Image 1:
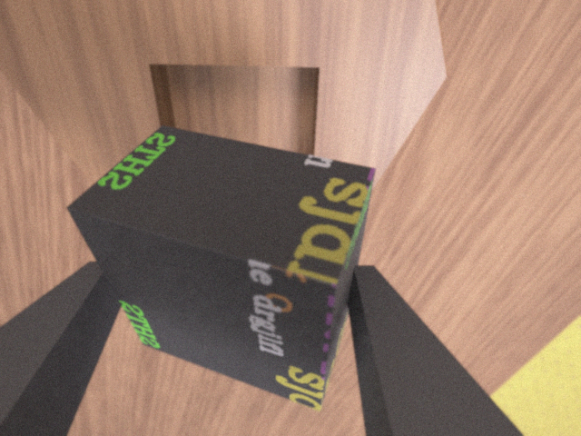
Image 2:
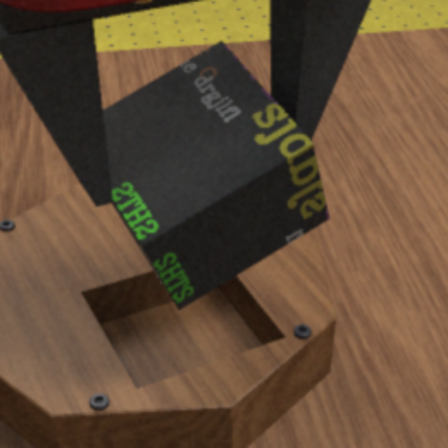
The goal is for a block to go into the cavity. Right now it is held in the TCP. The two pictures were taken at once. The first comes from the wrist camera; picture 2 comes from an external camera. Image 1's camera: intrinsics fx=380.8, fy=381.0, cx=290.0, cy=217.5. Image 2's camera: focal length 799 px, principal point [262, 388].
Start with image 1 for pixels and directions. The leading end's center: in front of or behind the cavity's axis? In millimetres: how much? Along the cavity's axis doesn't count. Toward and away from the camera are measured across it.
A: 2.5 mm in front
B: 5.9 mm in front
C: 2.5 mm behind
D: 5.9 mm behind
C

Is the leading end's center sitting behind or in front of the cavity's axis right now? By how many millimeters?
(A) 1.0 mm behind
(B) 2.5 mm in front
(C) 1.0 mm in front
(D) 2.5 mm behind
D

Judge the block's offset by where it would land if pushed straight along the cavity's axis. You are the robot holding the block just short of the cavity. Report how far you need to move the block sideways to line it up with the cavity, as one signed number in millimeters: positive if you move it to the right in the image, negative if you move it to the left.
-12.1 mm

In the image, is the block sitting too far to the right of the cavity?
Yes

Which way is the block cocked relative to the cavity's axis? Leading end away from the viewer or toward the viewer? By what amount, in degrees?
13 degrees toward

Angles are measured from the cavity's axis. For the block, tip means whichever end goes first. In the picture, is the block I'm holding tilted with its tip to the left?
No

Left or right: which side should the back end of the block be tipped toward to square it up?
Right
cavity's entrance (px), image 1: [239, 144]
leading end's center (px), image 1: [267, 225]
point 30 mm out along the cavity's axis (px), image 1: [227, 190]
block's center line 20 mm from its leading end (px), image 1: [233, 285]
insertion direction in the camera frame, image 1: [0.00, -0.58, 0.82]
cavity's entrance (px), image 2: [180, 314]
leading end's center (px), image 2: [214, 209]
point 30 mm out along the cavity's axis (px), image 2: [175, 238]
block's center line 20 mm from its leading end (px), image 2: [195, 163]
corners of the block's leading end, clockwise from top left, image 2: [109, 201], [246, 119], [330, 219], [179, 311]
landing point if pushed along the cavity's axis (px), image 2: [217, 312]
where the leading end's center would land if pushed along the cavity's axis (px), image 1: [273, 158]

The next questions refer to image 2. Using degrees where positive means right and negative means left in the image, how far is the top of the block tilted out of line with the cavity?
-15°

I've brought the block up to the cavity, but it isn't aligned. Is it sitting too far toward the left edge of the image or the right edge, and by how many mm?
The right edge, 12.3 mm

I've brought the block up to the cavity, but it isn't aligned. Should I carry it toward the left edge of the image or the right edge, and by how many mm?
The left edge, 12.3 mm
